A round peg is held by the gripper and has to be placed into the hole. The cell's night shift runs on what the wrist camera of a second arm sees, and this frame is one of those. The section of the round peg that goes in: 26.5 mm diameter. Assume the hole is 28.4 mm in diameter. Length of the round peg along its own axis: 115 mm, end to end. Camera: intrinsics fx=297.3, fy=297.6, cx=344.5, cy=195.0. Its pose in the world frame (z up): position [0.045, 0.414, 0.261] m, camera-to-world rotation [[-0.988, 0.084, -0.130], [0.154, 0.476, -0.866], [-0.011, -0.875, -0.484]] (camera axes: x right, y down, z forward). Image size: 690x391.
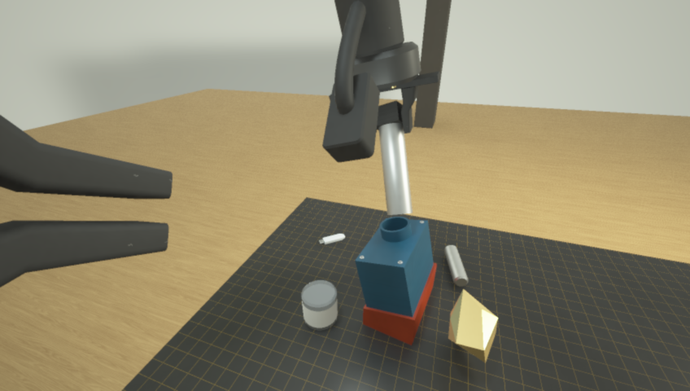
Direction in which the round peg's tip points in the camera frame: [0.09, 0.99, -0.07]
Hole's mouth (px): (394, 223)
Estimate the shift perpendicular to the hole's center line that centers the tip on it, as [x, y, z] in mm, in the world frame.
[5.9, -5.7, -2.0]
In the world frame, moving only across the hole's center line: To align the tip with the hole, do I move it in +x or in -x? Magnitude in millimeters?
+x, 5.9 mm
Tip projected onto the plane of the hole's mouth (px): (401, 224)
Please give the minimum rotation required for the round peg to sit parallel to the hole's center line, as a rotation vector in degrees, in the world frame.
[-25, 9, 6]
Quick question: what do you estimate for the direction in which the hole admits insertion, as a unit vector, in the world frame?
[-0.19, 0.14, -0.97]
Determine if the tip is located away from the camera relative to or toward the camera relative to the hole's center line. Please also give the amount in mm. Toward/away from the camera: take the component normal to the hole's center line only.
Unclear from this view: probably between 13.0 mm toward and 3.0 mm toward. I'd look again from closer, or from another side.
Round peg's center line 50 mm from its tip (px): (395, 167)
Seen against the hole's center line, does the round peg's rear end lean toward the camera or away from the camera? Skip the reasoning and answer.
Away
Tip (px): (399, 214)
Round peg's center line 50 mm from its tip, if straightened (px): (392, 169)
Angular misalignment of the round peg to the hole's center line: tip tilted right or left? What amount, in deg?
Left, 4°
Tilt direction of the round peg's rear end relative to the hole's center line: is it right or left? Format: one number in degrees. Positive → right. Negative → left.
4
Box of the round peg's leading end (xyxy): [387, 212, 412, 215]
